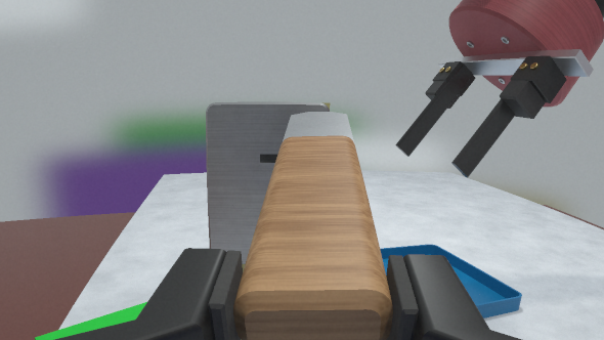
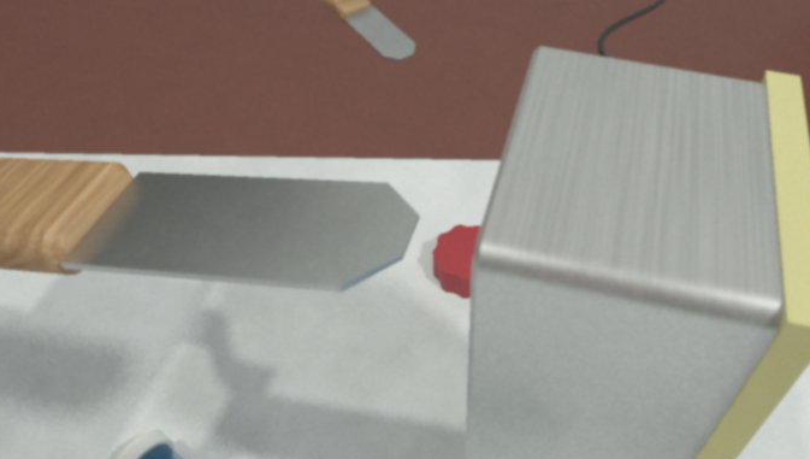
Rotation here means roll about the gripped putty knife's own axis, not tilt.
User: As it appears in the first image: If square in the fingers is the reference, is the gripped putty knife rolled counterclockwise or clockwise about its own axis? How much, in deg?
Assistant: Counterclockwise, 3°
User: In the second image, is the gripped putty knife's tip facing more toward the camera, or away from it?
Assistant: Toward
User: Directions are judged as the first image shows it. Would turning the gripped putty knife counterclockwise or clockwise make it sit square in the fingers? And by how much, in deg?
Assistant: Clockwise, 3°
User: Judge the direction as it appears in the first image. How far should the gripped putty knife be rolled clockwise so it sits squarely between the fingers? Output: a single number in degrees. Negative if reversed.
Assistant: 3
